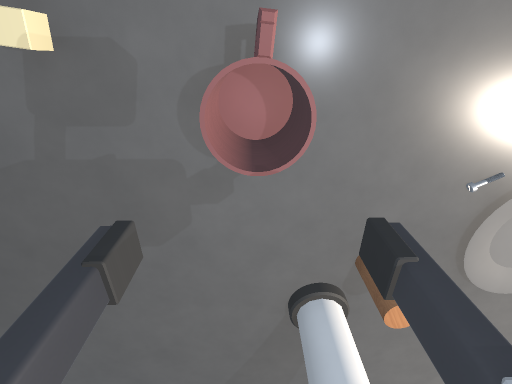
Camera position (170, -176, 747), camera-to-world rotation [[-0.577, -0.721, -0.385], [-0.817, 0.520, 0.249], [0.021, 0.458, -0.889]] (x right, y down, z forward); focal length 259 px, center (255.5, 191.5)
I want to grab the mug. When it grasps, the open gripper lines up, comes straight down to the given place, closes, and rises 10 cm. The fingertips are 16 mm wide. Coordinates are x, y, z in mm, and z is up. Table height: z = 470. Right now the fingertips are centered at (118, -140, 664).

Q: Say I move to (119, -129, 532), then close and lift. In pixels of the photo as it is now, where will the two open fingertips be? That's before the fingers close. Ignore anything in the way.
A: (187, 149) and (290, 148)

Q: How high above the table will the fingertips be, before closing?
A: 62 mm

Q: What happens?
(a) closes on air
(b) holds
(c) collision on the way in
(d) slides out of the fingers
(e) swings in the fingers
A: c
